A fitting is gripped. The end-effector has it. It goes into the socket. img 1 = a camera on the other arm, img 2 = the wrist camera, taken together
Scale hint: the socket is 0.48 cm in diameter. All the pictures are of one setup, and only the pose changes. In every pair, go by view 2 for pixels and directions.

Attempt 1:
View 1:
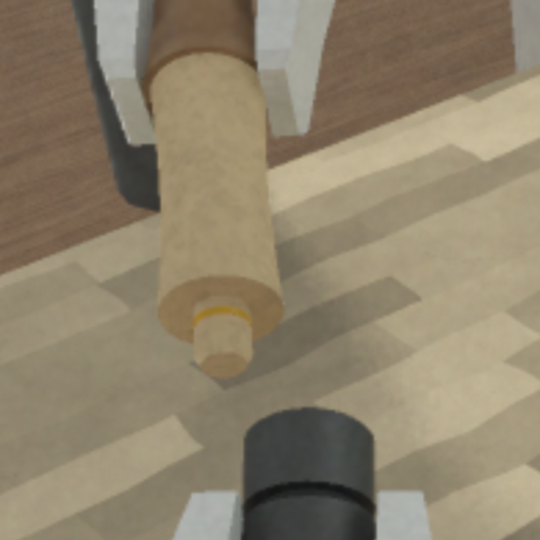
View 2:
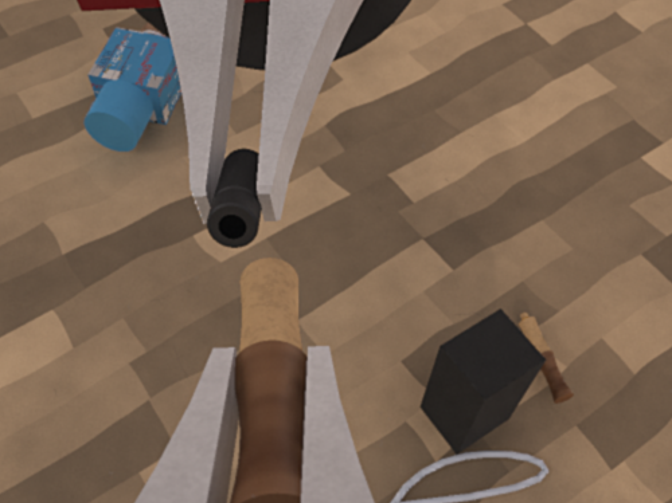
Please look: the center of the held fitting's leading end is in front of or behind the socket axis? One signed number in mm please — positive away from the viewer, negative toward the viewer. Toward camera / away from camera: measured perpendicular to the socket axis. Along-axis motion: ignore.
1

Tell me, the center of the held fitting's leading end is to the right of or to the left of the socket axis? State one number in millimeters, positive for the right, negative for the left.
7
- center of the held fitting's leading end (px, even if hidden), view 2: [269, 266]

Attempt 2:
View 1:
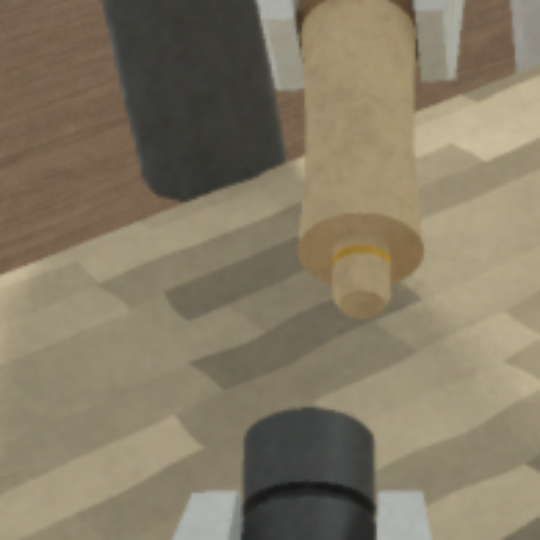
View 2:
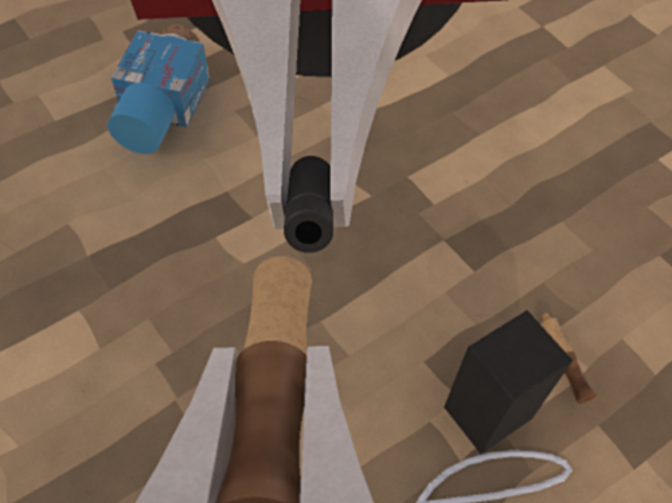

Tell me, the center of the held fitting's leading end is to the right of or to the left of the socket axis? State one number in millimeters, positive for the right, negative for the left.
-4

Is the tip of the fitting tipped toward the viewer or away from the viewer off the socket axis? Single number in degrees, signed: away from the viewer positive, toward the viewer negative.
-1
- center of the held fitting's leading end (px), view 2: [284, 264]

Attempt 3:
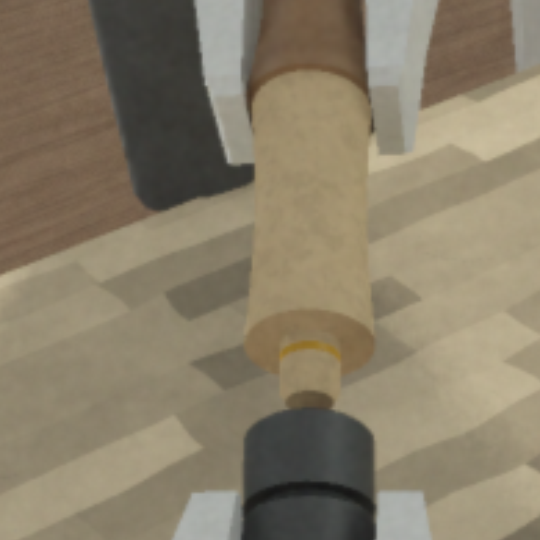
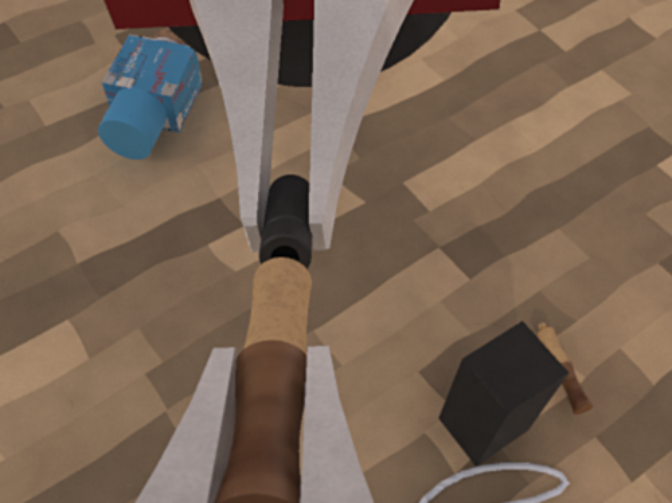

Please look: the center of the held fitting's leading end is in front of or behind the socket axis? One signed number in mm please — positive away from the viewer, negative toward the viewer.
0

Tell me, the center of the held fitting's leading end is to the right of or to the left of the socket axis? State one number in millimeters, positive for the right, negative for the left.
0

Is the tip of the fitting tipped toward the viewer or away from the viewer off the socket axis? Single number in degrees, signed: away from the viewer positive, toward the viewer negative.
0
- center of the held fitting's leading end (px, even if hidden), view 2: [284, 266]

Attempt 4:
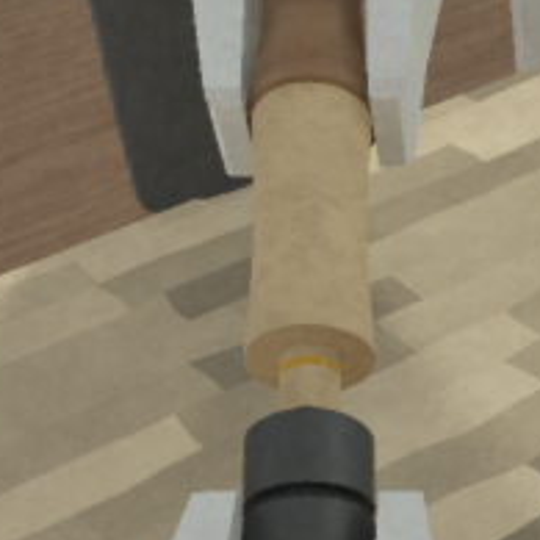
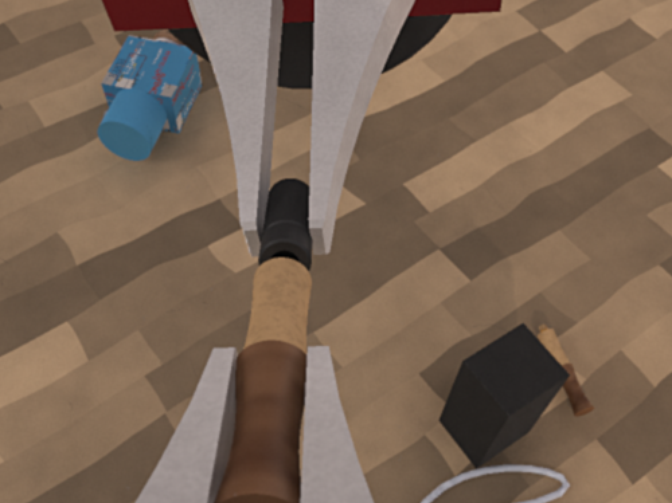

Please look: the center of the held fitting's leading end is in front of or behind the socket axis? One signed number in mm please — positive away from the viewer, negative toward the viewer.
0

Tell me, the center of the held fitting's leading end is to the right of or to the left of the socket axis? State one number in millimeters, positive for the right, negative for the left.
0

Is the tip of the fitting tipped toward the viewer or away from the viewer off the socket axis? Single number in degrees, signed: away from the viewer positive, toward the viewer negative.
0
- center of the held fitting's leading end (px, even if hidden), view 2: [284, 266]

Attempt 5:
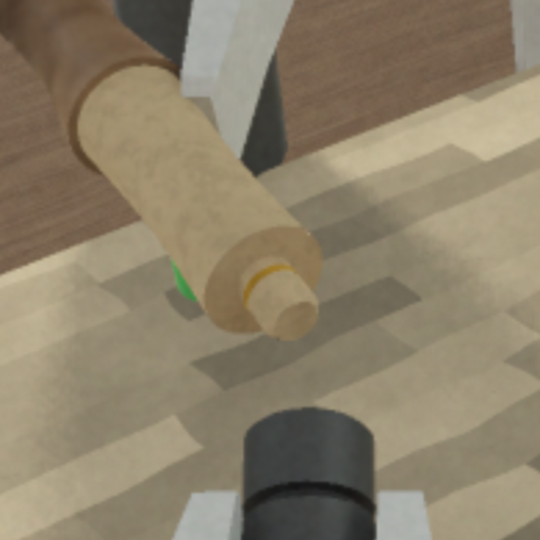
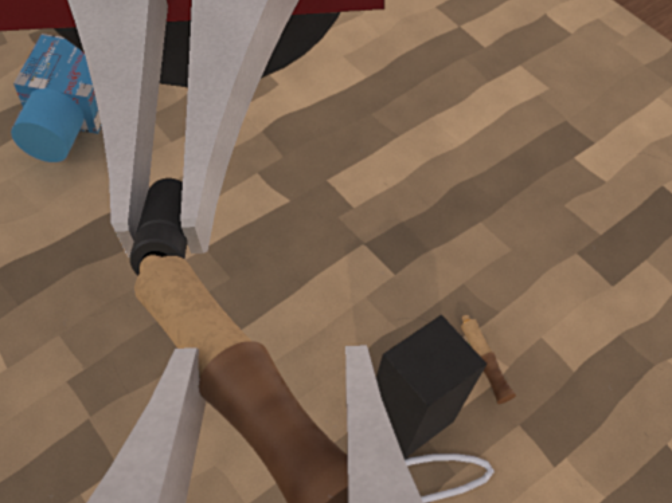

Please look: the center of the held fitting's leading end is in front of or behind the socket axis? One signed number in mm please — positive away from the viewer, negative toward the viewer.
-4

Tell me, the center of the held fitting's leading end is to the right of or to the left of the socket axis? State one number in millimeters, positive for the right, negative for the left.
-1
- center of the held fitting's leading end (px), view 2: [150, 264]
